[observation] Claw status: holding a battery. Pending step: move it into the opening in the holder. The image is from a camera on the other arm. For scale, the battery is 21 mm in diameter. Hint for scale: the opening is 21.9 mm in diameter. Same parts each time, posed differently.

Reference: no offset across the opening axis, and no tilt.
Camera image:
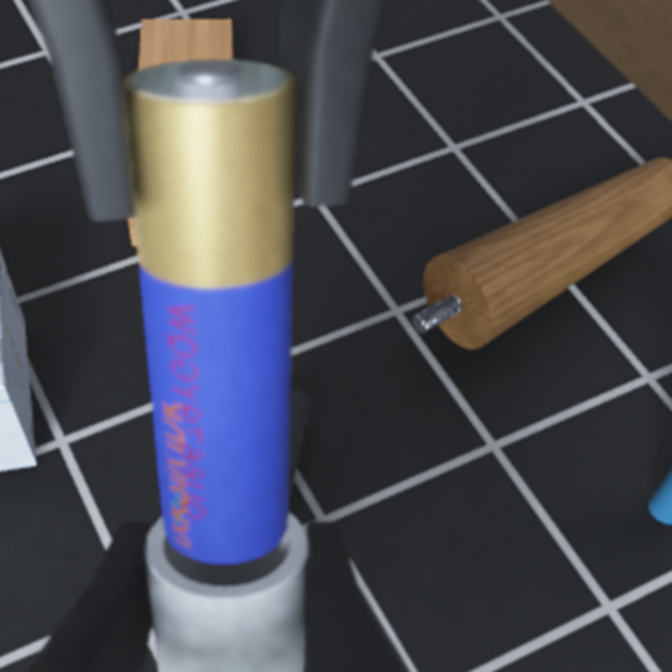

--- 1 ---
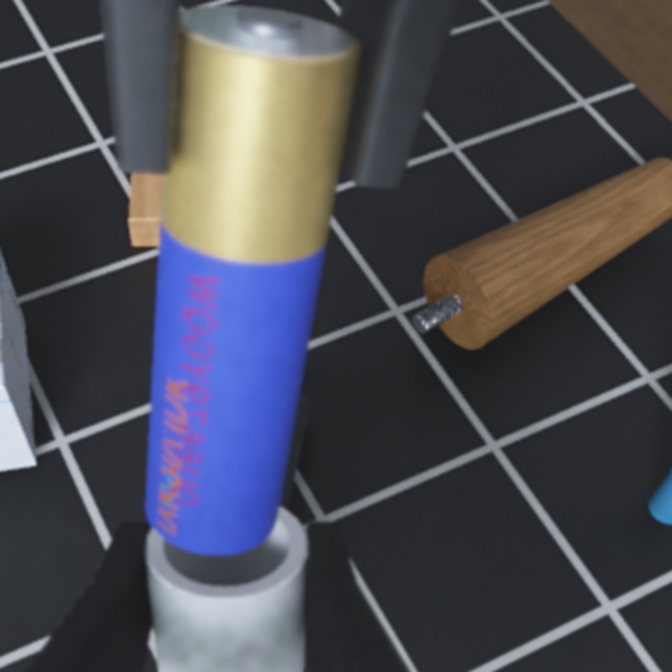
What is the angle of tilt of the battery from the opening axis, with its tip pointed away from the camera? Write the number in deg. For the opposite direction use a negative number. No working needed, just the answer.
2.4
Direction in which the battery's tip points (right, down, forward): [-0.13, 0.75, 0.65]

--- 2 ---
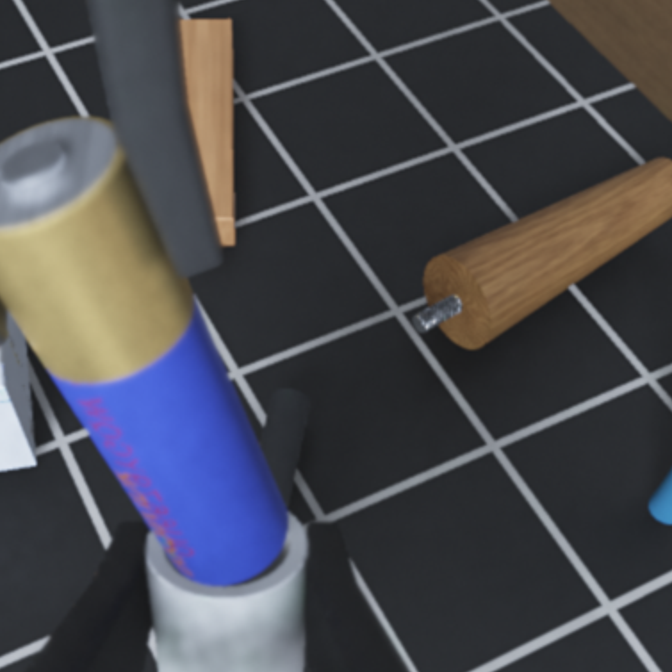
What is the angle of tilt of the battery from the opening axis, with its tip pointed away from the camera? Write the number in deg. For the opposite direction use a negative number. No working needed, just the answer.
13.2
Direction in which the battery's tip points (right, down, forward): [0.27, 0.58, 0.77]

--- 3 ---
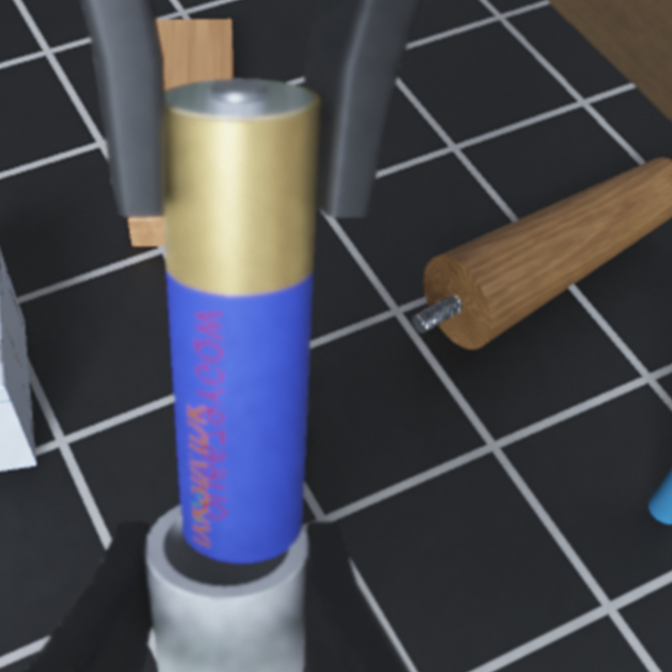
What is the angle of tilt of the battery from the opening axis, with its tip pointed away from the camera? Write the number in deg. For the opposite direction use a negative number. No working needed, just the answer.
-1.1
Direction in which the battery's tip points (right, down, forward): [-0.01, 0.79, 0.61]

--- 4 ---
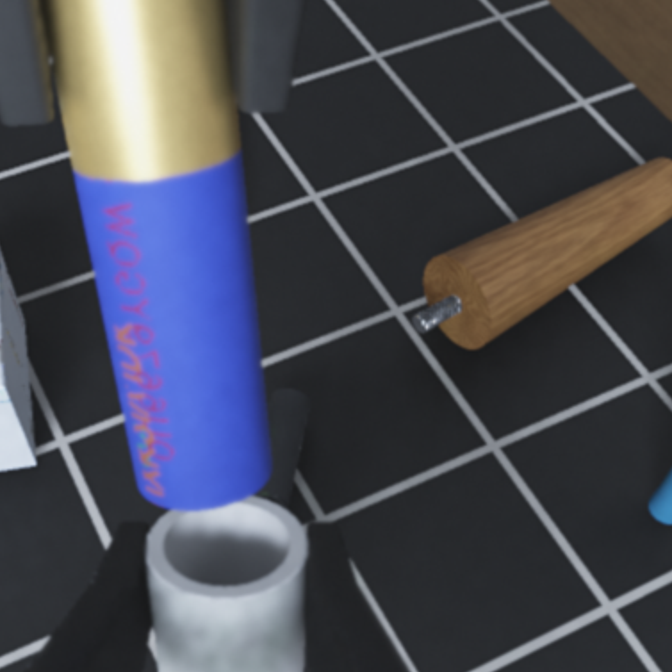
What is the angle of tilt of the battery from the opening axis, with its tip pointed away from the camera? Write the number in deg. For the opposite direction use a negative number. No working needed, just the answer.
-3.5
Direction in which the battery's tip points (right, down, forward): [0.09, 0.81, 0.58]

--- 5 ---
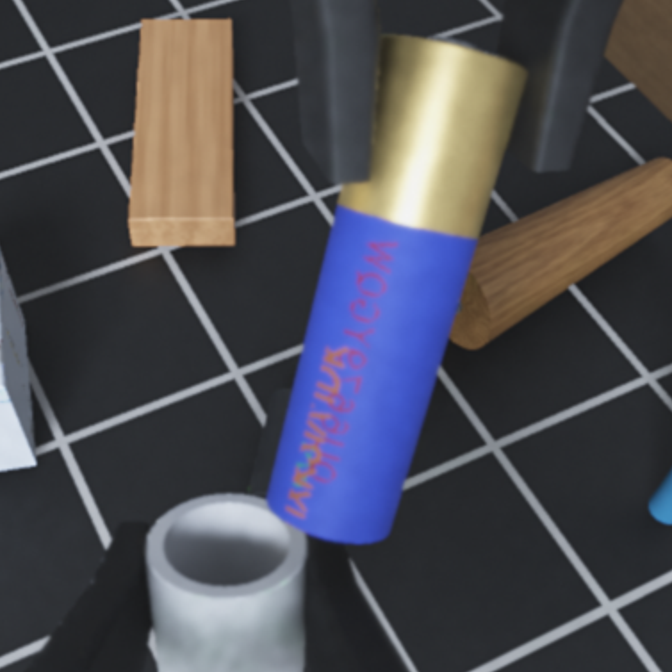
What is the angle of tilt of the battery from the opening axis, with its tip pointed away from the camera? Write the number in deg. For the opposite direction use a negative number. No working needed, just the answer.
-16.7
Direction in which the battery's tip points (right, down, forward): [-0.22, 0.90, 0.37]

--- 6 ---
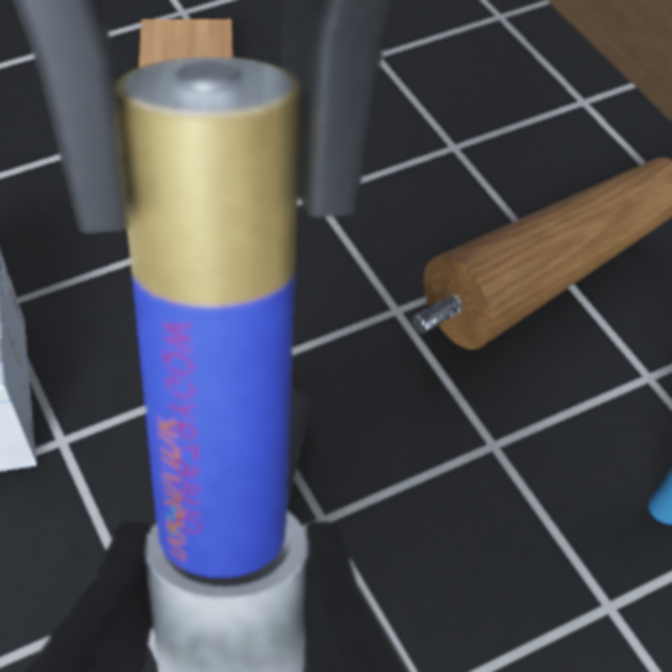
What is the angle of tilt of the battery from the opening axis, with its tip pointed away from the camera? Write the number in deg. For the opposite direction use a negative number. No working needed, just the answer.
3.4
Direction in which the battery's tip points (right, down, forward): [-0.01, 0.74, 0.67]
